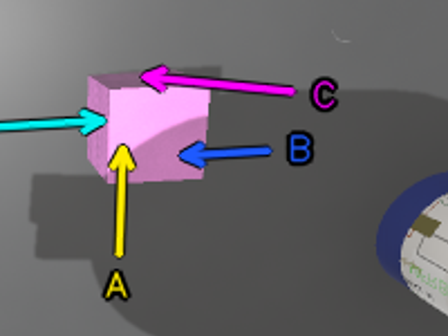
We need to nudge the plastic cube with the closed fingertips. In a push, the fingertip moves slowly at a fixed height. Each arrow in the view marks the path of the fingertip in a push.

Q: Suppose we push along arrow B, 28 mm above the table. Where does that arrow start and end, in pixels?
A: From (267, 150) to (183, 155)

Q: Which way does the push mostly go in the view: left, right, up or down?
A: left

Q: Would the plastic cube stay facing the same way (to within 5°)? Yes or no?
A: No
